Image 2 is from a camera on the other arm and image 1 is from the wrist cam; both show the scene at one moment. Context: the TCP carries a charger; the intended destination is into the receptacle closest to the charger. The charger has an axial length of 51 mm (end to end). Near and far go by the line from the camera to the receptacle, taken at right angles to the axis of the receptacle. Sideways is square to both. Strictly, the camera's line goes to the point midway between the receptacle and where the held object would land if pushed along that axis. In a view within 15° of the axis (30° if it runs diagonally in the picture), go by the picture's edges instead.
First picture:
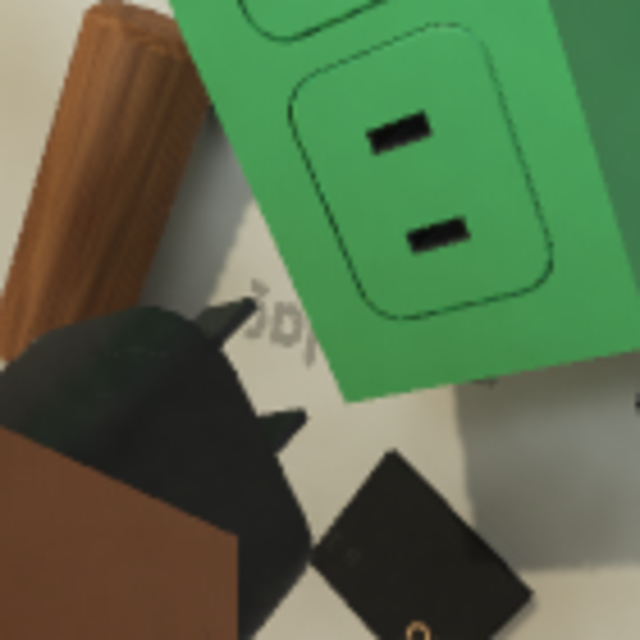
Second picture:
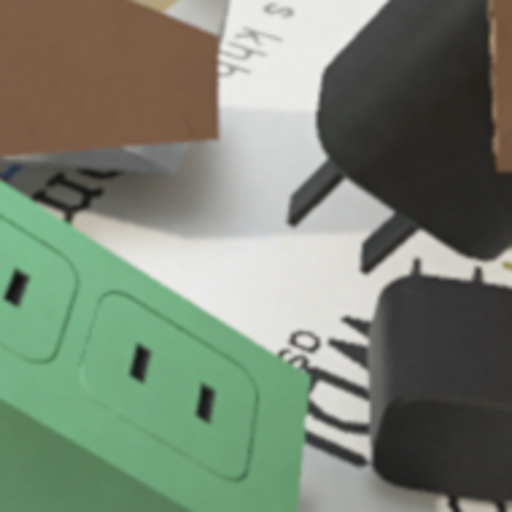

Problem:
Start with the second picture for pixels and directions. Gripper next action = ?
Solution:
It's lined up and straight, so slide it straight in.
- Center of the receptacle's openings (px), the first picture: [418, 185]
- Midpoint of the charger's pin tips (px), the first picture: [258, 362]
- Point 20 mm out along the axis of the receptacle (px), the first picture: [340, 271]
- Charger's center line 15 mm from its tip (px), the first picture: [180, 446]
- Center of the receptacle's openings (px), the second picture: [173, 383]
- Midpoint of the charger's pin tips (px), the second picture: [326, 237]
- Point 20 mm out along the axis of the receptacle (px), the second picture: [248, 312]
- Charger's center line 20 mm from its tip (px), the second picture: [423, 147]
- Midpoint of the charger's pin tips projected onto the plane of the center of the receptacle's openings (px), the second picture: [173, 382]
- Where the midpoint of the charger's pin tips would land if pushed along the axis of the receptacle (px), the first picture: [419, 185]

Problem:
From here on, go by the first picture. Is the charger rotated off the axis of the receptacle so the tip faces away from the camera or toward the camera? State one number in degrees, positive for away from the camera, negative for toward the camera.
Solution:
-1
